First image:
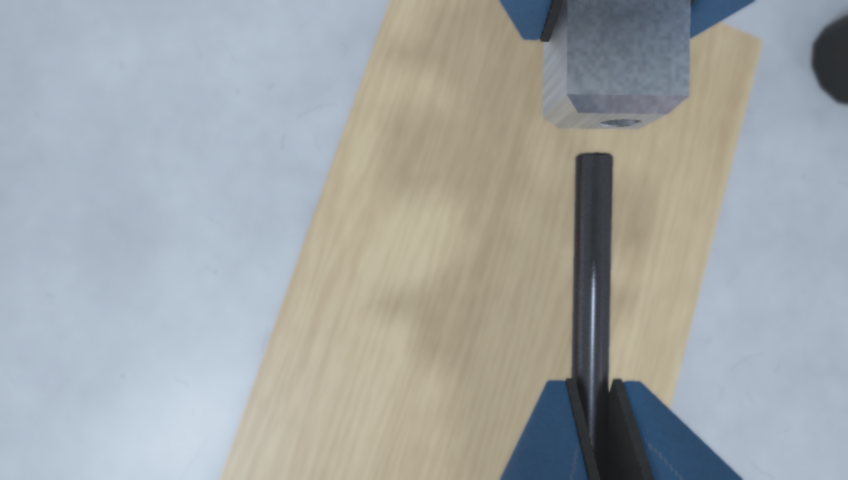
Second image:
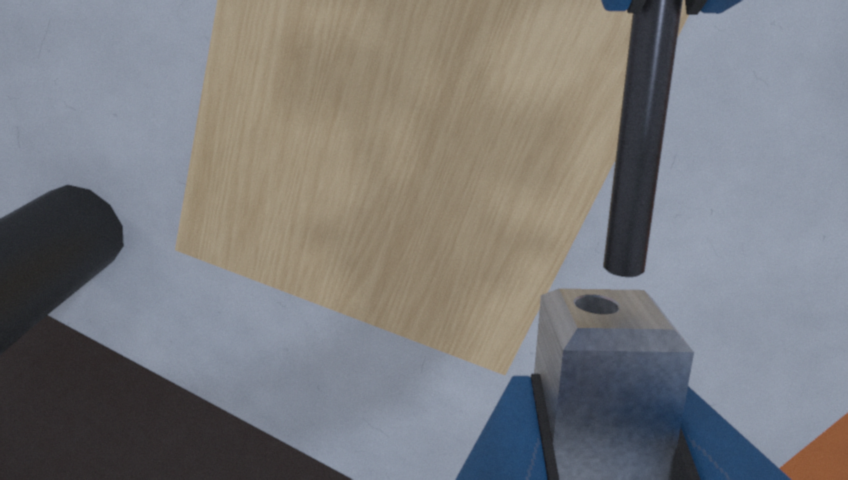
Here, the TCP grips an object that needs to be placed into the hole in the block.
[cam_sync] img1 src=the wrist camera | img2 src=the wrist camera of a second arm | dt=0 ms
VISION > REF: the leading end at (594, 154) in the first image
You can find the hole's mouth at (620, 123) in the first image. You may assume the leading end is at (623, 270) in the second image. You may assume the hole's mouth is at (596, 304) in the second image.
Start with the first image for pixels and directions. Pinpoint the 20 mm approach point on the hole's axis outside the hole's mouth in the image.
(619, 244)
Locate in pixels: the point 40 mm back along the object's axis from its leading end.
(589, 391)
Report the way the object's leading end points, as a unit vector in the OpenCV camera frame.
[0.01, -1.00, -0.02]
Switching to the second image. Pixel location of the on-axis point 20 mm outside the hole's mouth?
(612, 177)
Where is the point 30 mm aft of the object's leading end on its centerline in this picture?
(649, 69)
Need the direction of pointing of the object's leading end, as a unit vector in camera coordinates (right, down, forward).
[-0.02, 0.95, 0.32]
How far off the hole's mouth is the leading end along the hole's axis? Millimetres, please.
4.9 mm
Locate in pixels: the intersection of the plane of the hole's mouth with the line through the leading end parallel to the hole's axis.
(619, 300)
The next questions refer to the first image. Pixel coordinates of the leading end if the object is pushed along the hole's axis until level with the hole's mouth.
(594, 124)
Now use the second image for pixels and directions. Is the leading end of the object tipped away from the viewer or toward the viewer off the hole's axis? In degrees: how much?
toward, 1°
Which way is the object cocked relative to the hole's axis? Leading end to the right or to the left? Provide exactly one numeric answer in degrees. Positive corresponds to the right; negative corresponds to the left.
0
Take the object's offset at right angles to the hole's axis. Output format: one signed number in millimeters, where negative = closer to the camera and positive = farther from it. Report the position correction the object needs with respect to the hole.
-2.7
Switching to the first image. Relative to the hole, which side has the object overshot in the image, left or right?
Left
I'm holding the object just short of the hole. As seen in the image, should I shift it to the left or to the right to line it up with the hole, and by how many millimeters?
To the right, 4.2 mm
